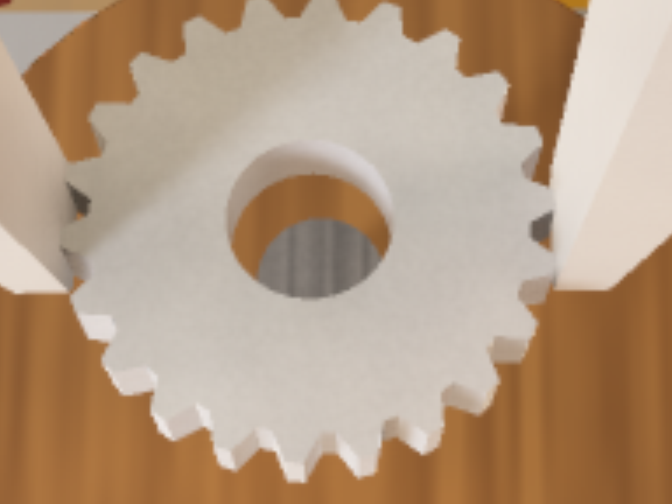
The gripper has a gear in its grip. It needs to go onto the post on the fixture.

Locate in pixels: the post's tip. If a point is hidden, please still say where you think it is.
(320, 279)

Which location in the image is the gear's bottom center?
(311, 249)

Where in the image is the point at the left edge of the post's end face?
(257, 280)

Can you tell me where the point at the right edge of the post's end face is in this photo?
(384, 279)

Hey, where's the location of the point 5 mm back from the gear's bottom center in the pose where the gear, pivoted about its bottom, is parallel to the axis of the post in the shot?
(308, 234)

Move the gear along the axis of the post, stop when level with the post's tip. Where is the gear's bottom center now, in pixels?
(320, 292)

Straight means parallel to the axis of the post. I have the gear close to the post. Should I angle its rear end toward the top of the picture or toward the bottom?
Bottom

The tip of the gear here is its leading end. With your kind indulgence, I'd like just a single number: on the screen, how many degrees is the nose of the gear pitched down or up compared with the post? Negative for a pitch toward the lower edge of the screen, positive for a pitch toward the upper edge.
-3.8°

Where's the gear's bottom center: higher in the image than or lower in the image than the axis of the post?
lower

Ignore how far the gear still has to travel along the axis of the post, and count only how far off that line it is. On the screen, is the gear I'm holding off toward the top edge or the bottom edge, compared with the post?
bottom
